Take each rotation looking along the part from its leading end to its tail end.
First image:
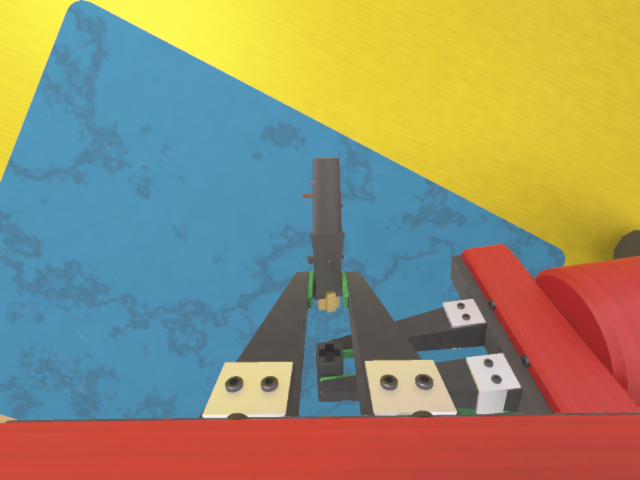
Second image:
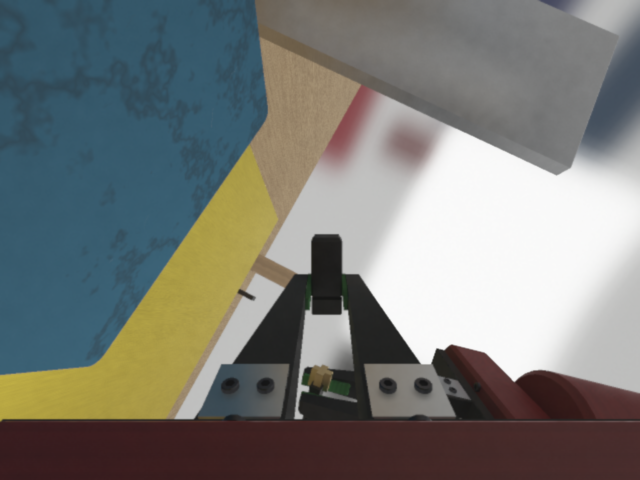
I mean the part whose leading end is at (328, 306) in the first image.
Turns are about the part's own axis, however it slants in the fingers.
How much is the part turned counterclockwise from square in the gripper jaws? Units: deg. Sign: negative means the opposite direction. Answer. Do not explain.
-16.9
